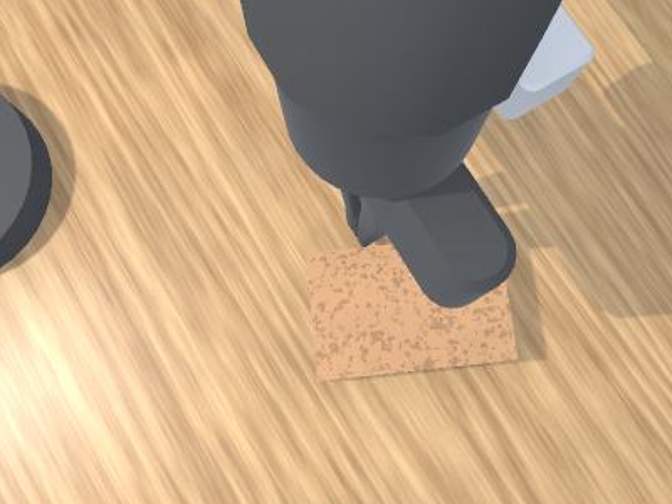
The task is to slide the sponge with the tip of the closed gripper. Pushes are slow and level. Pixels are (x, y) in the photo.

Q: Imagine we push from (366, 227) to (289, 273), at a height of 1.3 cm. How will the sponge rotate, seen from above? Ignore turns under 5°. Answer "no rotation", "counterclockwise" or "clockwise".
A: counterclockwise

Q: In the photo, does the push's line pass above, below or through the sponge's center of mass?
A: Above it

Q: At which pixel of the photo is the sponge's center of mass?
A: (407, 308)

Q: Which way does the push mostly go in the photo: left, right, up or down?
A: left
